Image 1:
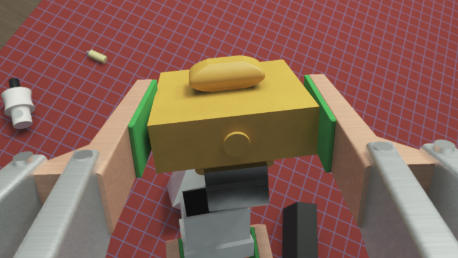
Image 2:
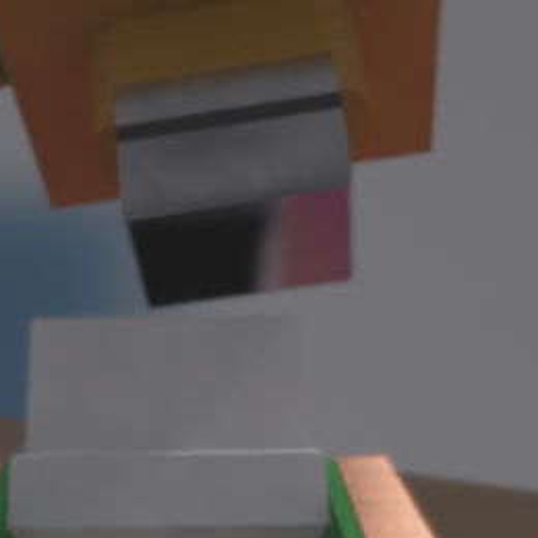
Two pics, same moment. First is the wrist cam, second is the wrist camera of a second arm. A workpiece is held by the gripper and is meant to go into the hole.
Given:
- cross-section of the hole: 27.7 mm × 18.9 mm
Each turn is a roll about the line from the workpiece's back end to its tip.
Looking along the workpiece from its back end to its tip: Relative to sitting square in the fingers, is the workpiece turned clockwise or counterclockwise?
Counterclockwise
